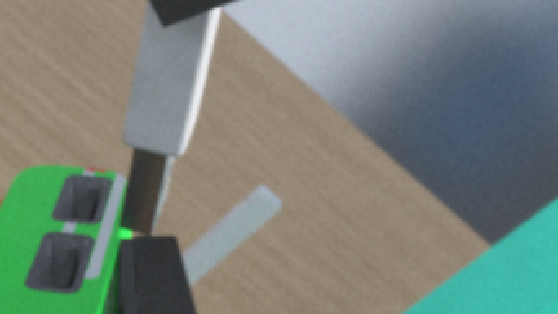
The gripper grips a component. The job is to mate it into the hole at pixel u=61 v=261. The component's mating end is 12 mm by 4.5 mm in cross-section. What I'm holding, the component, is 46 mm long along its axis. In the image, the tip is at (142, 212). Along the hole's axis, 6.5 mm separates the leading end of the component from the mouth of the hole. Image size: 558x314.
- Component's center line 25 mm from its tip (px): (179, 35)
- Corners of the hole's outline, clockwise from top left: (51, 235), (88, 239), (72, 289), (32, 285)
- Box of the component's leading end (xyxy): [117, 188, 166, 237]
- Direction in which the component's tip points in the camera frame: [-0.15, 0.88, 0.46]
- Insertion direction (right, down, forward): [-0.02, 0.88, 0.47]
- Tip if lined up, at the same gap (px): (61, 219)
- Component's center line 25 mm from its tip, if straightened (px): (153, 33)
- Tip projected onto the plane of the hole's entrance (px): (140, 253)

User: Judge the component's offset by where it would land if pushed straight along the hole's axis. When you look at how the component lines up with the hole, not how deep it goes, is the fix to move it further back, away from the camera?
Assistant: No

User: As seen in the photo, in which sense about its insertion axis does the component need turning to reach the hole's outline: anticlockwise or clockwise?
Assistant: anticlockwise

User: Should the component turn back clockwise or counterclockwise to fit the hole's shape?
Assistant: counterclockwise

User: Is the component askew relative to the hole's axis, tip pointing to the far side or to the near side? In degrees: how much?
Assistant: Near side, 1°
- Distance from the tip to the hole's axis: 11 mm
